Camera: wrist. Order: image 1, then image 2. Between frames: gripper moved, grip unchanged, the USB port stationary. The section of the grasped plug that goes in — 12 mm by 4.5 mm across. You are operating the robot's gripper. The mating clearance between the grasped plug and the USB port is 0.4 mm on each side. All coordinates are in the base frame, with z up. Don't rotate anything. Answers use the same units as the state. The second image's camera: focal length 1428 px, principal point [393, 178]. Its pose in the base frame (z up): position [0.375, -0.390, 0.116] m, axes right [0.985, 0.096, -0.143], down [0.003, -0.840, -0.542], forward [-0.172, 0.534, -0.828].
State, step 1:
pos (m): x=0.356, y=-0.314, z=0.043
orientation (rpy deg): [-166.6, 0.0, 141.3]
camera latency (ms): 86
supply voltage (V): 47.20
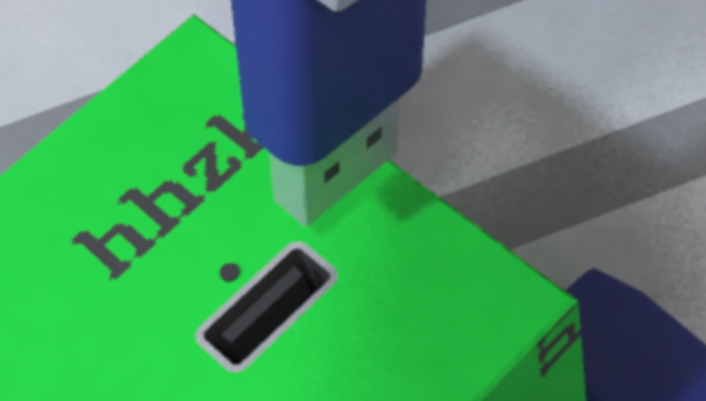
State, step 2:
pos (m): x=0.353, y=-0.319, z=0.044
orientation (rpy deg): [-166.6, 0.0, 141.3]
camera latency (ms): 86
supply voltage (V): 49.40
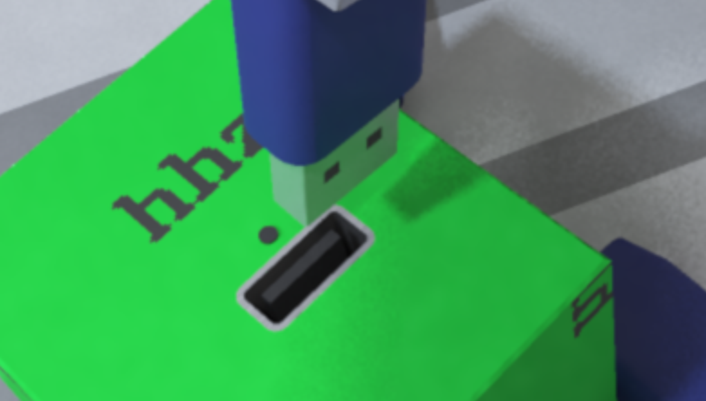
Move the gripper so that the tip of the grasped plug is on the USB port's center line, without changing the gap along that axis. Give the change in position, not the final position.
x=-0.004, y=-0.004, z=0.000
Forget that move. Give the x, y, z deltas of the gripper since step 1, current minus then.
x=-0.003, y=-0.005, z=0.001
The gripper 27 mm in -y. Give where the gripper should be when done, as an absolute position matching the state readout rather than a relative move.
x=0.353, y=-0.346, z=0.044
